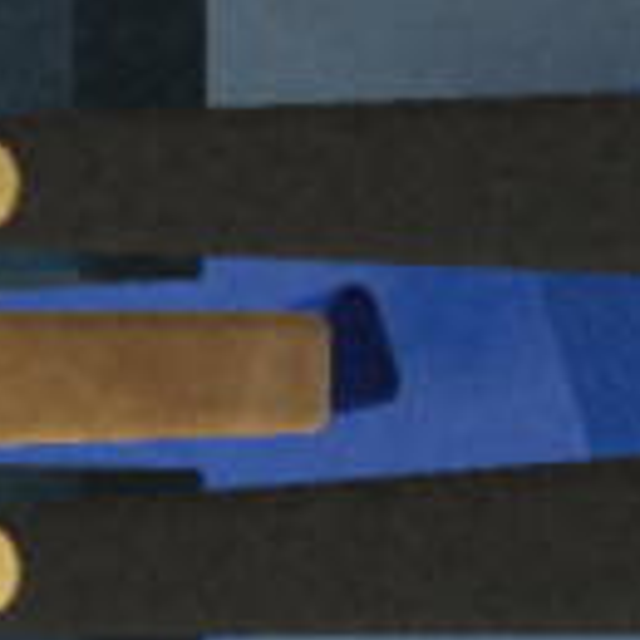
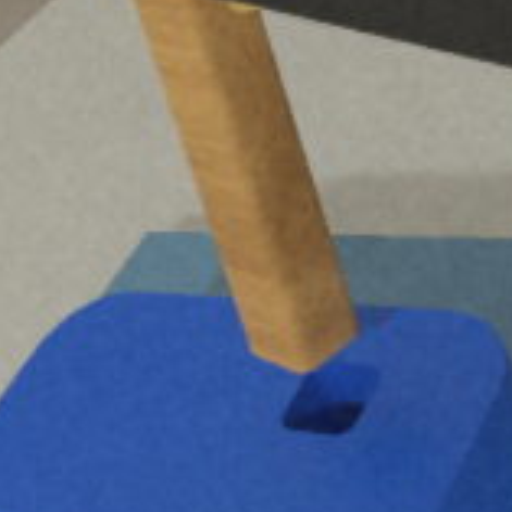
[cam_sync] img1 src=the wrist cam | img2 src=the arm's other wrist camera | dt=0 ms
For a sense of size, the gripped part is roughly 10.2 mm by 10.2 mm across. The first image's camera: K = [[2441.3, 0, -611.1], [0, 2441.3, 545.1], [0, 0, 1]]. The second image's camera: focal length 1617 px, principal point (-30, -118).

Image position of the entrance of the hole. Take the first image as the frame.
(339, 351)

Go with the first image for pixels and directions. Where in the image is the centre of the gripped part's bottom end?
(277, 372)

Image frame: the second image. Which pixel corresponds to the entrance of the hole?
(331, 397)

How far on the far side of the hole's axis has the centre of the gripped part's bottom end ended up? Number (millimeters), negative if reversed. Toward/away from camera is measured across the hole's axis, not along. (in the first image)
-2.0

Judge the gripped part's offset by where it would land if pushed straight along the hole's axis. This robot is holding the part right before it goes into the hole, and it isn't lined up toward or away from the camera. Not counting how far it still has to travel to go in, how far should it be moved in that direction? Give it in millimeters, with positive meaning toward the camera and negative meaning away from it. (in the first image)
-2.0 mm

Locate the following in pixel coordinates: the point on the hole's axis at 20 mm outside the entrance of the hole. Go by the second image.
(249, 272)

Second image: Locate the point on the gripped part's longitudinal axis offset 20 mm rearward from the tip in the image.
(256, 190)

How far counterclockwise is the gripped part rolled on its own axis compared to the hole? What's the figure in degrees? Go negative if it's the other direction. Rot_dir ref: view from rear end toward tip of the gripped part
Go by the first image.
-12

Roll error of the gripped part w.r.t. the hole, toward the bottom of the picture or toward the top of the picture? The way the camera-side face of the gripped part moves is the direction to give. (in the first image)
Down

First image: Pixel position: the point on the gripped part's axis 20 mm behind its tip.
(116, 375)

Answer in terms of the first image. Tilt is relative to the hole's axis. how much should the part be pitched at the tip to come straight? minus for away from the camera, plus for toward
+8°

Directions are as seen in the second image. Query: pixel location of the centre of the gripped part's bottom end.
(305, 339)

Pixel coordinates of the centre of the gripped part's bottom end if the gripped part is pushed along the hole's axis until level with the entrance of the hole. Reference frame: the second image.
(344, 399)

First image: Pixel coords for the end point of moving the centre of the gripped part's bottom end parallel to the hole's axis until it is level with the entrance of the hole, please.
(357, 347)

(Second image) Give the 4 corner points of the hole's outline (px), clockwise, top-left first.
(315, 359), (387, 366), (347, 437), (275, 427)

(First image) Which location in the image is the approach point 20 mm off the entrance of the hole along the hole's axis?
(173, 404)

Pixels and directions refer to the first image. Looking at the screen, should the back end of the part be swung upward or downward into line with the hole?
downward

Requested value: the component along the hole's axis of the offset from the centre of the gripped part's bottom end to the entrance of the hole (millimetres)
9.7 mm

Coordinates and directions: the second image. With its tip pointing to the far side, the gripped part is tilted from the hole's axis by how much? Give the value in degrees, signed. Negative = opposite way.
-1

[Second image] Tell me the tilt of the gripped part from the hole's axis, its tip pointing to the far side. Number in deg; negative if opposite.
-1

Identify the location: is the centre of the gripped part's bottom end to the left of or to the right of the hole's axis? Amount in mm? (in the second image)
Right, 1.2 mm
